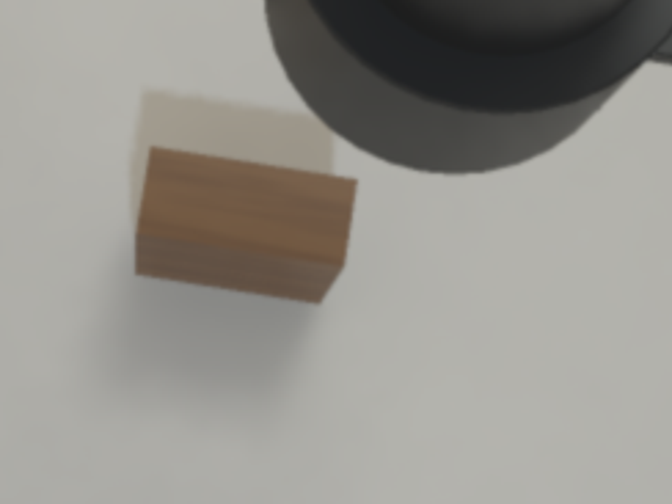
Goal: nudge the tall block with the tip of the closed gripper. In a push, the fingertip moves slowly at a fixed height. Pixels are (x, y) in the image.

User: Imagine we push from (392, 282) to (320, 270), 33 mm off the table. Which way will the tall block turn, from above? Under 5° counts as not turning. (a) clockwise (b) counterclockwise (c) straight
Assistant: c
